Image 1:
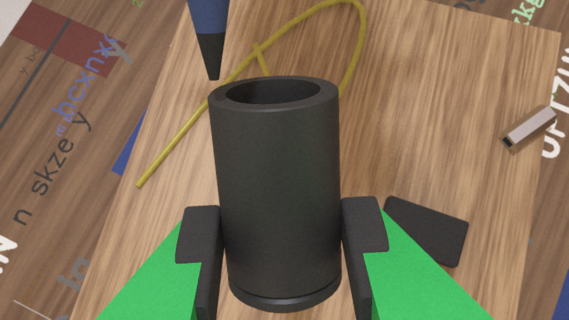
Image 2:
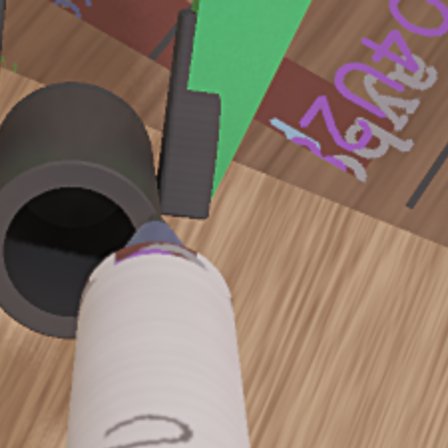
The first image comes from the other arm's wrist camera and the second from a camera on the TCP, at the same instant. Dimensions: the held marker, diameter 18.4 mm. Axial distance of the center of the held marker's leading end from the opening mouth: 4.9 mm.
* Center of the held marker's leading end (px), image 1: (214, 79)
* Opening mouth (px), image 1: (272, 90)
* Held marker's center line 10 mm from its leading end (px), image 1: (210, 24)
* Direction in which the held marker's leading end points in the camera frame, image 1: [0.02, 0.93, 0.37]
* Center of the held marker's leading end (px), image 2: (155, 219)
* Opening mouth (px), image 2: (71, 253)
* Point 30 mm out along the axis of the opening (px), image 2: (70, 332)
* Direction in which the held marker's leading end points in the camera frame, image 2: [-0.01, -0.47, 0.88]
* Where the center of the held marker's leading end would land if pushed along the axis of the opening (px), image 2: (153, 208)
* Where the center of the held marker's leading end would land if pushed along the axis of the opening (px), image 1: (216, 104)

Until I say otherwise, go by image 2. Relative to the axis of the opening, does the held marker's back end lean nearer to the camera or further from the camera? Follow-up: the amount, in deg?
Further, 0.2°

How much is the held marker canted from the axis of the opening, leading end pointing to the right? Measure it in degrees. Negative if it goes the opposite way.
2.0

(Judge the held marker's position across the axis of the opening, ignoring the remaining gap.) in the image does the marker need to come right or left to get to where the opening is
left

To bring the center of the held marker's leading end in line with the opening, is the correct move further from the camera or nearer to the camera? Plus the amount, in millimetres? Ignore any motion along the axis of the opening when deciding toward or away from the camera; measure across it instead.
Further, 6.0 mm
